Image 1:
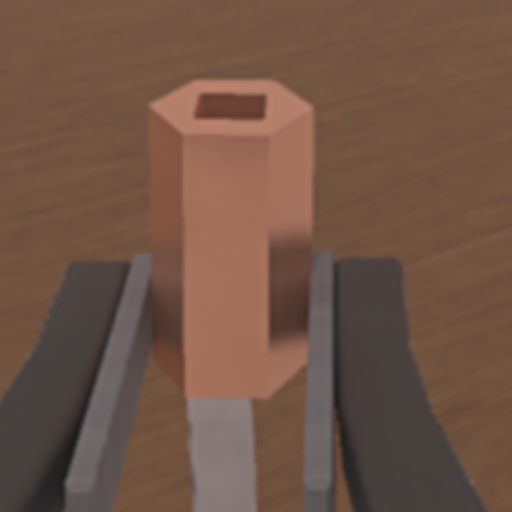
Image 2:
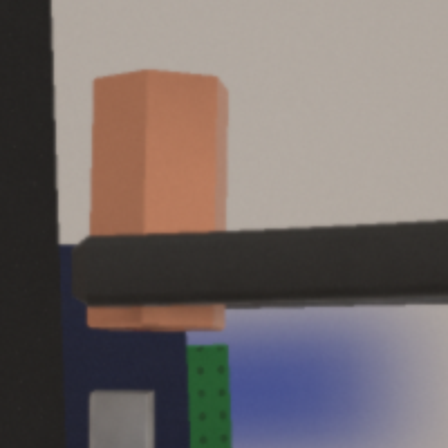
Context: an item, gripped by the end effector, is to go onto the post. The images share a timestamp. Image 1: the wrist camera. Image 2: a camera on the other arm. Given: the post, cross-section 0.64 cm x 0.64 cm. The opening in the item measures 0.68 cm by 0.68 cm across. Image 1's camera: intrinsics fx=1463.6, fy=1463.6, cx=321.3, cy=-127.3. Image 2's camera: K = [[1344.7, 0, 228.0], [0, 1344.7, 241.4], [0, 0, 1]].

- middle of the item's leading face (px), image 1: (231, 361)
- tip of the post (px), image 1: (219, 402)
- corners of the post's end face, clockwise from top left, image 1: (186, 388), (247, 382), (252, 417), (189, 423)
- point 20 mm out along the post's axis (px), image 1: (211, 222)
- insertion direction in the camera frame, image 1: [0.02, 0.98, 0.21]
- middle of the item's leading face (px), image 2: (157, 329)
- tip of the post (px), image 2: (122, 392)
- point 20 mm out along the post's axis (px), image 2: (123, 206)
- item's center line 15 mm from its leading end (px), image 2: (160, 192)
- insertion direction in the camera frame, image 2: [0.00, 1.00, -0.06]
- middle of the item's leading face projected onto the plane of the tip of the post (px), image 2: (157, 391)
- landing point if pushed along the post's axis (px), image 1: (233, 421)

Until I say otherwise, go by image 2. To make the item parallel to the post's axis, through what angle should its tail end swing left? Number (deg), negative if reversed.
1

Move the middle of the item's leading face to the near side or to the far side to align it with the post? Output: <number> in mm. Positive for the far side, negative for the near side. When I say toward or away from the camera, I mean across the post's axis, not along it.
-1

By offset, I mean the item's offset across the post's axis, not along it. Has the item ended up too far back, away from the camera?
Yes

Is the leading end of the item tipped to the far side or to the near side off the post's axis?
near side

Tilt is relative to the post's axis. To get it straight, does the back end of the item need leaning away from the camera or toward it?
Toward the camera

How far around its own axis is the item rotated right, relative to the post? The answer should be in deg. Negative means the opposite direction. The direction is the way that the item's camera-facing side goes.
-9

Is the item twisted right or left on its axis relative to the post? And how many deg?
9 deg left

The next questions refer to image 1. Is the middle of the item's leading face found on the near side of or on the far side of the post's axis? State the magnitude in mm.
4 mm to the near side

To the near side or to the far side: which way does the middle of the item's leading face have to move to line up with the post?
far side

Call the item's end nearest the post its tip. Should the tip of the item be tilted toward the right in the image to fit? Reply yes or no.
yes

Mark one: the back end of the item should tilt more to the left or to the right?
left
